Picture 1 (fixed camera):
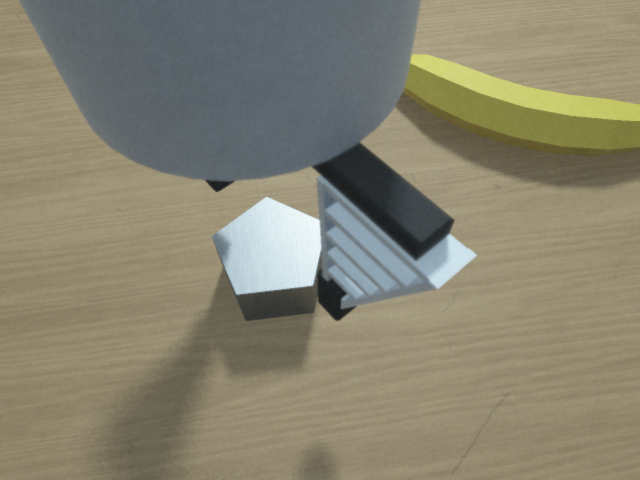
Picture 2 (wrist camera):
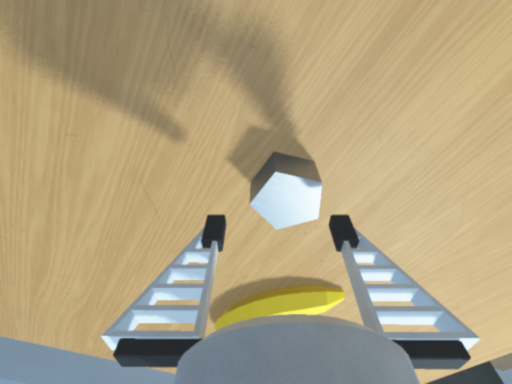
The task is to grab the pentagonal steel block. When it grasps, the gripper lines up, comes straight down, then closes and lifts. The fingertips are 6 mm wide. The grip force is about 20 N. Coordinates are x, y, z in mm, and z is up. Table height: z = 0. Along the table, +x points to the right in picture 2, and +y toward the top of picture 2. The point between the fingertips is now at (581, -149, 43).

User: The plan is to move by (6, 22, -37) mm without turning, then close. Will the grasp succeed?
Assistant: No

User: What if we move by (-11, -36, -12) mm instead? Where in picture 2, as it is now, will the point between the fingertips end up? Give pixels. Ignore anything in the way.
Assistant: (257, 246)

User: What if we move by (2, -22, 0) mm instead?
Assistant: (278, 246)

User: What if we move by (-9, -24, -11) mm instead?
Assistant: (260, 236)

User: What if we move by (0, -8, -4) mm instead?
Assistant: (276, 225)

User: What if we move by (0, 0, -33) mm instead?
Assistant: (274, 185)

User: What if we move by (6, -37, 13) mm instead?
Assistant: (286, 281)

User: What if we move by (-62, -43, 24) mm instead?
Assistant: (170, 302)
